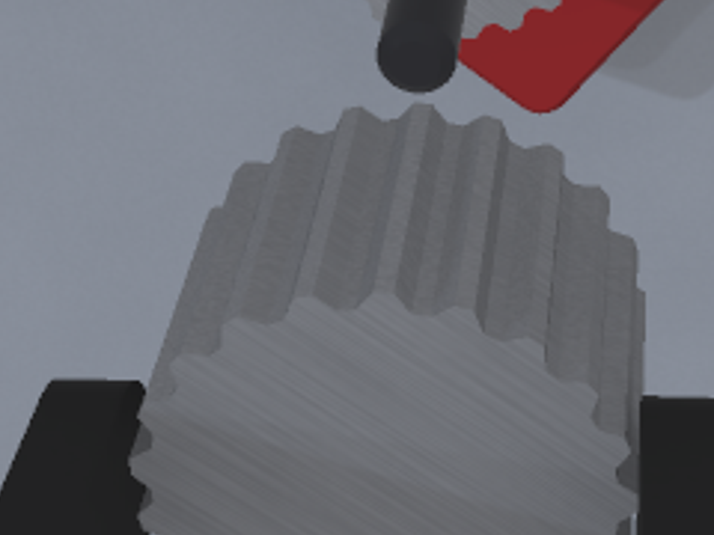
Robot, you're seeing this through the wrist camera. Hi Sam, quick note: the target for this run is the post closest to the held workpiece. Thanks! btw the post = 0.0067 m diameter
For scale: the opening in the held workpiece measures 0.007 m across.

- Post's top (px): (415, 64)
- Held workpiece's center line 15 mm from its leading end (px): (395, 432)
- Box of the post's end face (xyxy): [389, 41, 440, 87]
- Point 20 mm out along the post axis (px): (389, 192)
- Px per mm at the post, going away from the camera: 10.7
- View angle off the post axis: 28.7°
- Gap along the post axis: 28.8 mm
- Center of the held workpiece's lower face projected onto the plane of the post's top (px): (452, 99)
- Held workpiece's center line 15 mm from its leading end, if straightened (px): (399, 428)

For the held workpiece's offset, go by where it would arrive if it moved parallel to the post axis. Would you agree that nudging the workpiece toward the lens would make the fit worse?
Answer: No

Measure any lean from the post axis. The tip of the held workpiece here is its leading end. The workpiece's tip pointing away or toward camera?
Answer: toward

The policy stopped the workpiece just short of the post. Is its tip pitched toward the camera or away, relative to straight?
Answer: Its tip is pitched toward the camera.

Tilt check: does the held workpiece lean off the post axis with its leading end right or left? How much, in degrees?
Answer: 0.7° right
